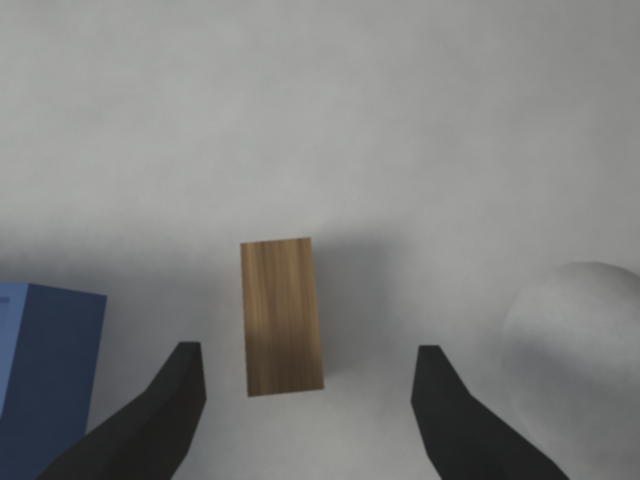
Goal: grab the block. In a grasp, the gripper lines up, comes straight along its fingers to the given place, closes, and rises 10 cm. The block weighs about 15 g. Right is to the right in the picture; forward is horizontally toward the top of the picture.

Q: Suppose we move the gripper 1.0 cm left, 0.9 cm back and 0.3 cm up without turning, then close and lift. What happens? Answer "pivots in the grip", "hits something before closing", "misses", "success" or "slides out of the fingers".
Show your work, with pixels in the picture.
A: Open fingertips: [162, 407] and [383, 410]
Their height above the table: 3.0 cm
Way in: clear.
Between the pads: nothing. They close 0.6 cm short of it.
Answer: misses

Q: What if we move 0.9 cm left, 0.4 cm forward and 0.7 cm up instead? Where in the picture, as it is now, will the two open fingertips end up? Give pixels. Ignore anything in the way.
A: [167, 359] and [389, 362]
